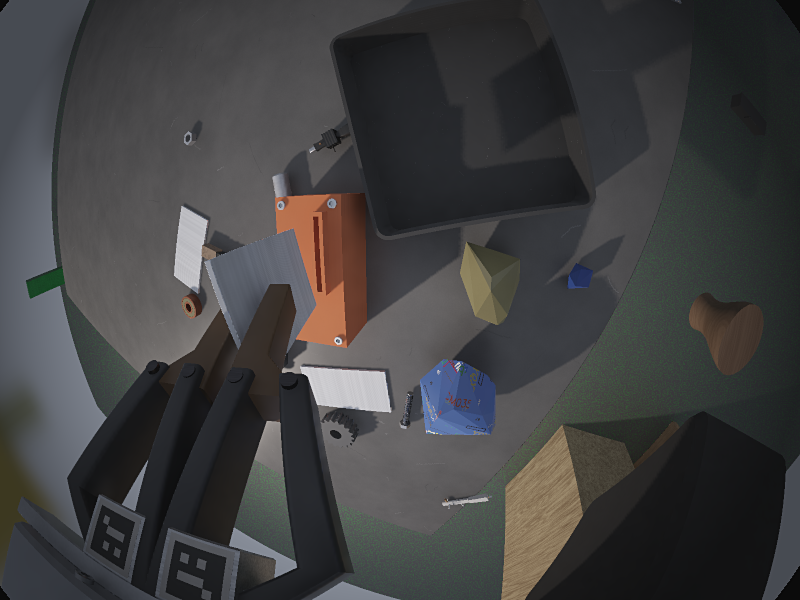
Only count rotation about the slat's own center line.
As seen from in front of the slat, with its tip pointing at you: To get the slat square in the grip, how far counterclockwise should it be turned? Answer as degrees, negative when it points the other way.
13

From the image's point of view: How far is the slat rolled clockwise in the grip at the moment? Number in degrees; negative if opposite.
-13

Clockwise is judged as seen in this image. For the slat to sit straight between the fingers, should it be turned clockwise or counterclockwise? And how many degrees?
Clockwise, 13°

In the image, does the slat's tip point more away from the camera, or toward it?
Away
